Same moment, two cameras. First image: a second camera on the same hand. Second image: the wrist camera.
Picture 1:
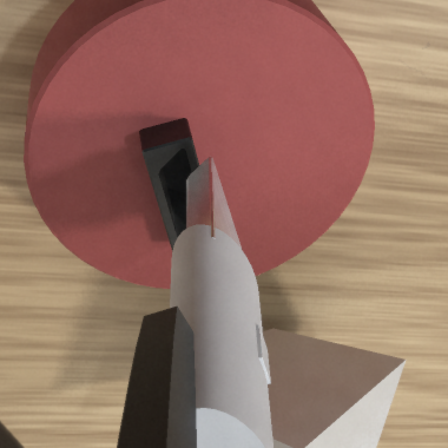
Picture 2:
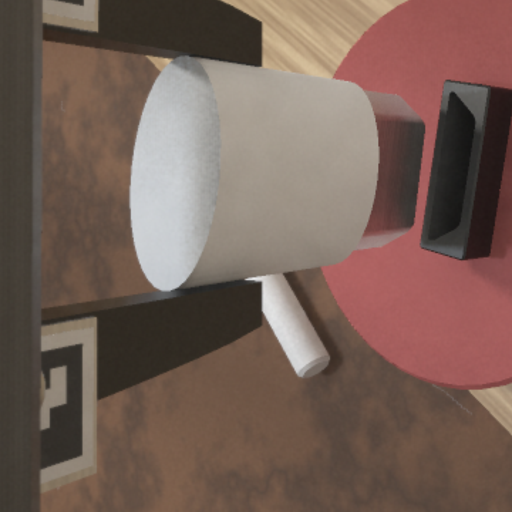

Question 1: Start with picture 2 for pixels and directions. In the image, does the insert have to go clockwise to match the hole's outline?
Yes.
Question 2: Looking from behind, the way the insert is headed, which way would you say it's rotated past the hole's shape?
Counterclockwise.
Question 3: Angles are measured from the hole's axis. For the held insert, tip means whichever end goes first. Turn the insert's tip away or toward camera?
toward
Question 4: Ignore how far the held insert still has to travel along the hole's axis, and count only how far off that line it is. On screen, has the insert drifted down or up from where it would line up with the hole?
Down
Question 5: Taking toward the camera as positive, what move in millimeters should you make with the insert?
6.3 mm
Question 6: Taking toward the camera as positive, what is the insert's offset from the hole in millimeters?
-6.3 mm
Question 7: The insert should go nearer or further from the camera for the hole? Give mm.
Nearer, 6.3 mm.
